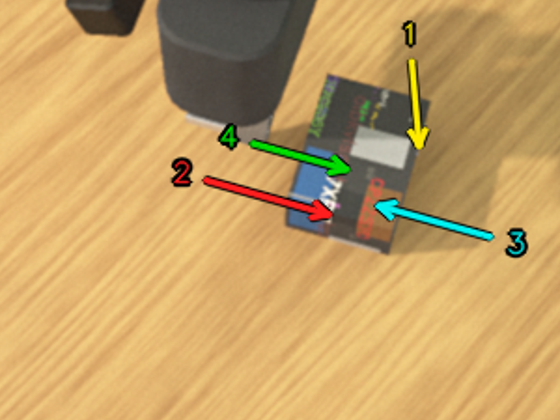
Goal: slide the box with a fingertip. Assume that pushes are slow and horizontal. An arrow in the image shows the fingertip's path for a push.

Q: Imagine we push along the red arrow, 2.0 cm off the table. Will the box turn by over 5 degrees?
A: Yes
